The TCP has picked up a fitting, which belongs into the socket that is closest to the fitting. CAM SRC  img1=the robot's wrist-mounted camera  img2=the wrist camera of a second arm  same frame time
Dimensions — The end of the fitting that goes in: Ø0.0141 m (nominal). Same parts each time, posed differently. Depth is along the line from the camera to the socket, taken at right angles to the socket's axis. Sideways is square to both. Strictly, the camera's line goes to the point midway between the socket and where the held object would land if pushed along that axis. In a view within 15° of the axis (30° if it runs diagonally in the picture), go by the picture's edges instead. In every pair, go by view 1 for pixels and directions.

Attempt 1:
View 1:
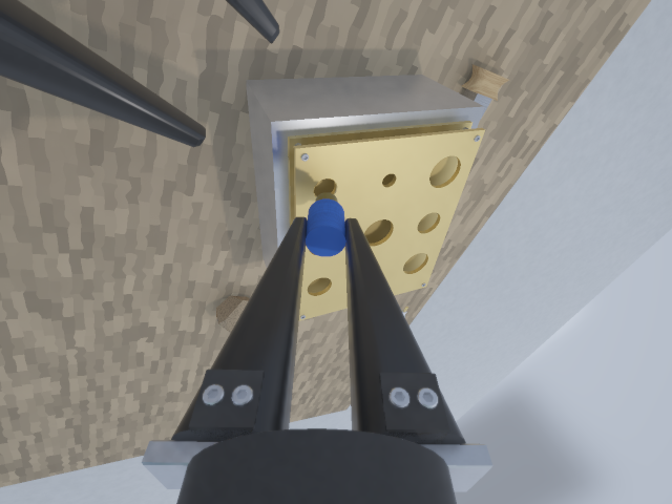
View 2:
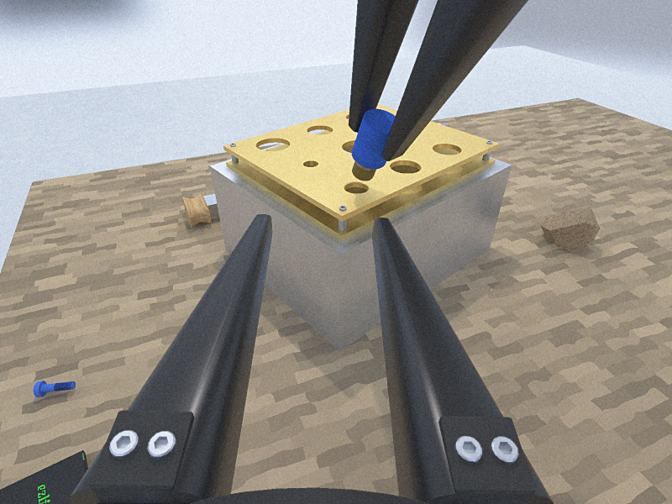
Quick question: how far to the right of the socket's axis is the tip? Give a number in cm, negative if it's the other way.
-0.36

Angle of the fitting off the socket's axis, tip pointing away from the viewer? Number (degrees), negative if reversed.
11

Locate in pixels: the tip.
[326, 201]

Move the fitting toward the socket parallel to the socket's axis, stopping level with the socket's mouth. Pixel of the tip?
[321, 193]

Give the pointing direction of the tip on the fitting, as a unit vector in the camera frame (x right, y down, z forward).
[0.00, -0.66, 0.76]

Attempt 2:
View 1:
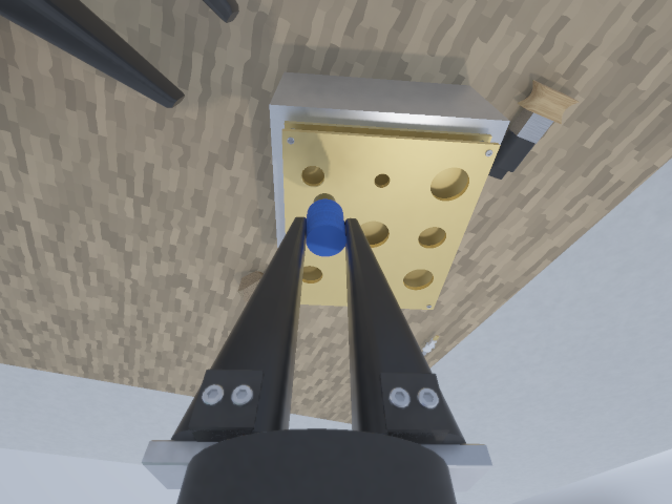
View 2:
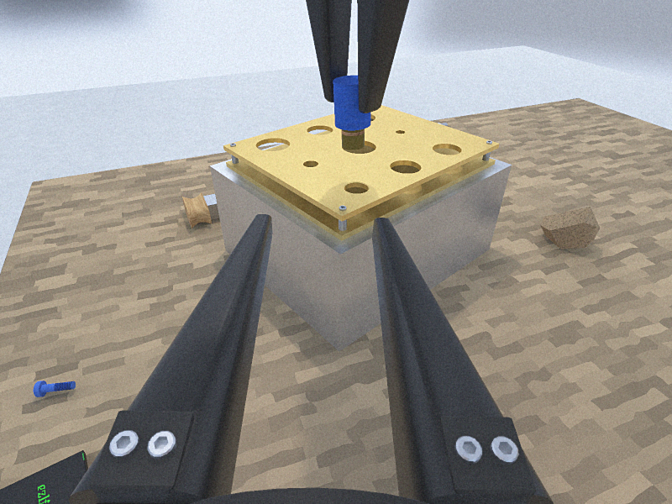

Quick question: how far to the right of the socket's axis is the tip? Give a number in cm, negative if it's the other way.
0.85

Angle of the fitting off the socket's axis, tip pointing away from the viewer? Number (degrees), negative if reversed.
1

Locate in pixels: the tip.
[324, 202]

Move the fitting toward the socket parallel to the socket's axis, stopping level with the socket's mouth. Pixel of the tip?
[325, 183]

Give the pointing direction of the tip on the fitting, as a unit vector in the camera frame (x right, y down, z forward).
[-0.04, -0.63, 0.77]

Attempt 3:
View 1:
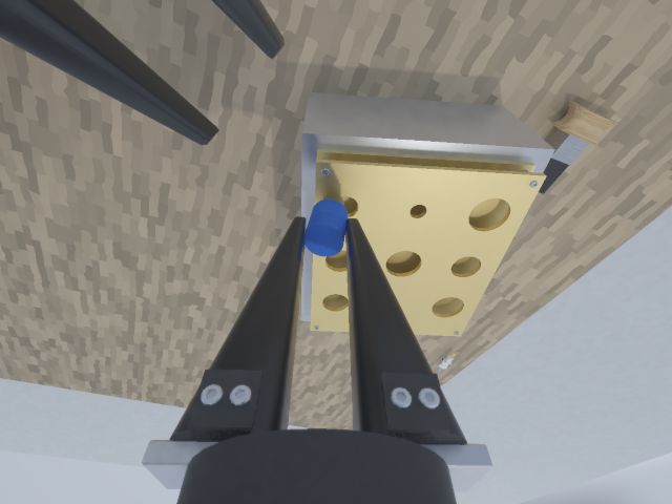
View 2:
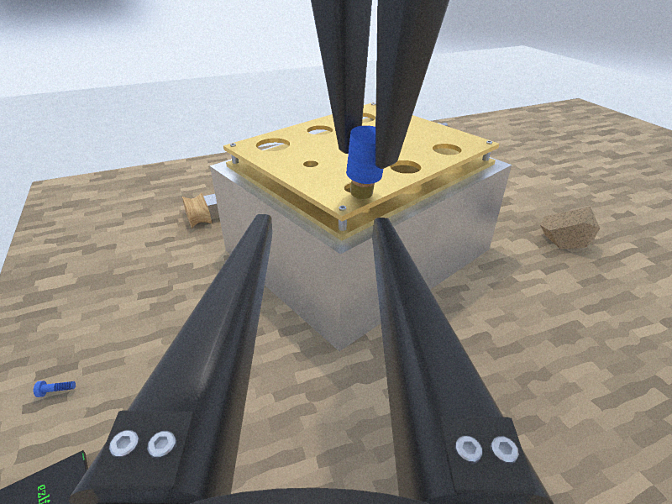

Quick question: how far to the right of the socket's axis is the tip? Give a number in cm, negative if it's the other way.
-0.80

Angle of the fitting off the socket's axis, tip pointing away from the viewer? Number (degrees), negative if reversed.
1

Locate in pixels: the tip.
[332, 202]

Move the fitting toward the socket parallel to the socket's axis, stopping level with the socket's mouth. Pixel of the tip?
[332, 201]

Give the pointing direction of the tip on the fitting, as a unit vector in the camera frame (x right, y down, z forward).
[0.12, -0.63, 0.76]

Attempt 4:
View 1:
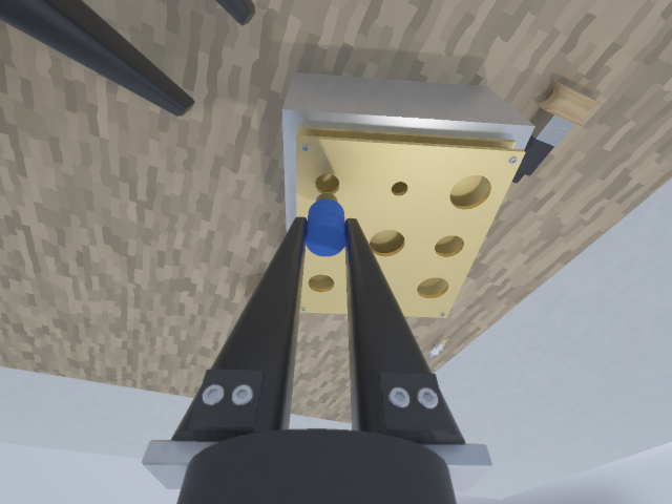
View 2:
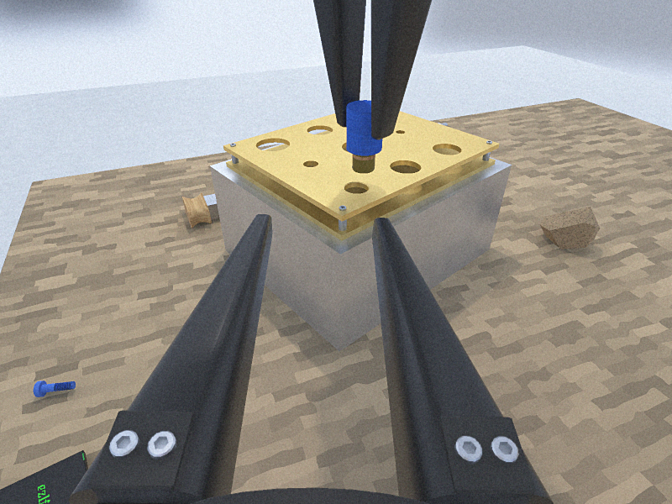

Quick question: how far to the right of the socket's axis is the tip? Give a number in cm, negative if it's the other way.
-0.02

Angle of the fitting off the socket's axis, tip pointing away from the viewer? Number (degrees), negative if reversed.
1

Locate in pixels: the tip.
[326, 202]

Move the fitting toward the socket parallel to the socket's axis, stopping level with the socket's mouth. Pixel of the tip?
[326, 192]

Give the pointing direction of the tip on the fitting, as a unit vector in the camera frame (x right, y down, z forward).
[0.00, -0.65, 0.76]

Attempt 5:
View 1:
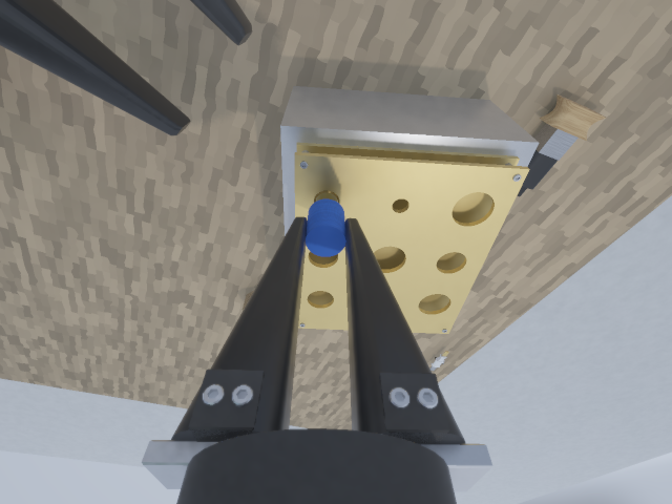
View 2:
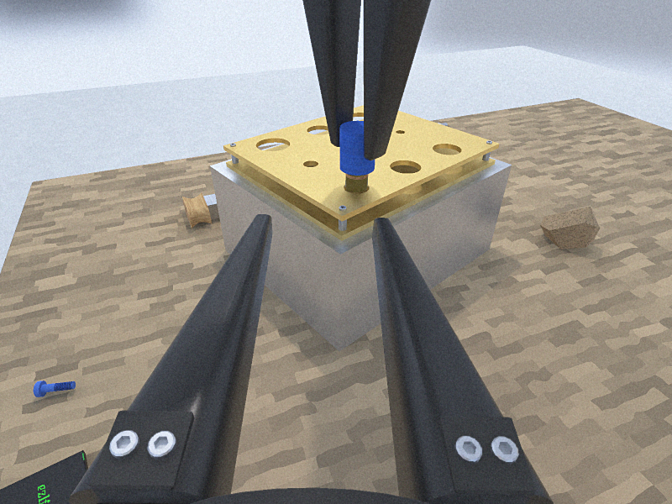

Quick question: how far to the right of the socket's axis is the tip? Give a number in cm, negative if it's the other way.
0.00

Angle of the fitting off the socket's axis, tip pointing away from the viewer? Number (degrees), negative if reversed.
0

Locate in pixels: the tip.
[326, 202]

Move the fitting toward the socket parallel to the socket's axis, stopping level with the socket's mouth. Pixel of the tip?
[326, 201]

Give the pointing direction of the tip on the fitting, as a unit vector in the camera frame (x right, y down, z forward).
[0.00, -0.65, 0.76]
